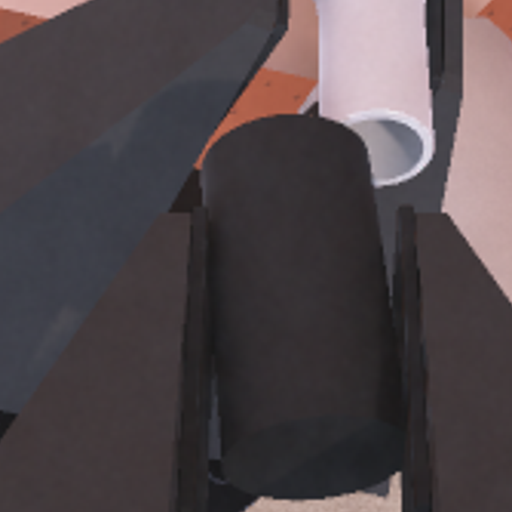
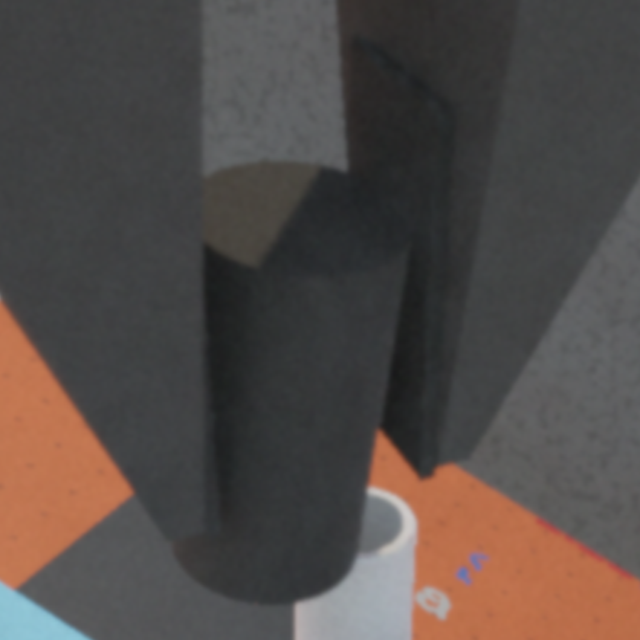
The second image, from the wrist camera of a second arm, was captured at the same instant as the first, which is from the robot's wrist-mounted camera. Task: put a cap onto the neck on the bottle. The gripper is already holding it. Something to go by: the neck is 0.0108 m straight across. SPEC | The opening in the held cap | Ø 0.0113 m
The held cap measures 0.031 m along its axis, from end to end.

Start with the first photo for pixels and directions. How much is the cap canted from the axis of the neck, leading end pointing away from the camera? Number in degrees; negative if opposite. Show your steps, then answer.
Leading end at (284, 164)
30 mm back along its center line: (316, 452)
If it were straight, that would be at (283, 440)
The difference has a component of 15.4 px further from the camera
At about 6.2 px/mm, that's 15.4 / 6.2 = 2.5 mm
Its rear end leans asin(2.5 / 30) = 5° that way, so its leading end points nearer to the camera
=> -5

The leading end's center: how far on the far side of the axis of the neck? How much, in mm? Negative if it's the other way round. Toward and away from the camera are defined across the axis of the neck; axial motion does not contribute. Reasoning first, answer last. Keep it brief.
The first photo: leading end at (284, 164), neck at (377, 150)
The second photo: leading end at (264, 542), neck at (354, 521)
Let g be the gap along the axis, d the offset away from the first photo's camera, and s the offset to the right in the first photo
s ≈ -8.8 mm
In the first photo it looks 0.9 mm out along the axis: 0.75 g + 0.66 d + 0.03 s = 0.9
In the second photo it looks -1.8 mm out along the axis: 0.79 g - 0.55 d + 0.28 s = -1.8
Solving: g = 1.2 mm, d = 0.5 mm
=> 0.5

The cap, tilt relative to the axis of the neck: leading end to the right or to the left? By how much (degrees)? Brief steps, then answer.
Leading end at (284, 164)
30 mm back along its center line: (316, 452)
If it were straight, that would be at (283, 440)
The difference has a component of 32.4 px to the right
At about 11.99 px/mm, that's 32.4 / 11.99 = 2.7 mm
Its rear end leans asin(2.7 / 30) = 5° that way, so its leading end points to the left
=> Left, 5°

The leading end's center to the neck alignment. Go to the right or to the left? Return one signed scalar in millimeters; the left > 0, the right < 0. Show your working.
Leading end at (284, 164), neck at (377, 150)
Gap along the axis ≈ 1.1 mm
Pushed straight on, it lands at (284, 155)
Its miss has a component of 92.3 px to the left
Scale that way ≈ 10.52 px/mm
Offset = 92.3 / 10.52 = 8.8 mm
=> -8.8
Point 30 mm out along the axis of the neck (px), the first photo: (389, 423)
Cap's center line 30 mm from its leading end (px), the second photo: (298, 224)
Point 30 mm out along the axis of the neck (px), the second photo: (356, 201)
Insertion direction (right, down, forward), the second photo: [0.00, 0.73, 0.68]
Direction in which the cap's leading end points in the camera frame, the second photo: [-0.12, 0.70, 0.71]
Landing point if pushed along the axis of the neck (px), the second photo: (264, 552)

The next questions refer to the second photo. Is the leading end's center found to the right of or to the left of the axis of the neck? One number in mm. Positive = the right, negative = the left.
-7.8

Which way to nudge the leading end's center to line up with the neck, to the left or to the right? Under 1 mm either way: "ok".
Right

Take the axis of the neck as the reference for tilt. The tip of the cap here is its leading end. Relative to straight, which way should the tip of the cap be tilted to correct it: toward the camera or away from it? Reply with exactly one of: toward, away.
toward

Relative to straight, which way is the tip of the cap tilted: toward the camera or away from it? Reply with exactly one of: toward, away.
away
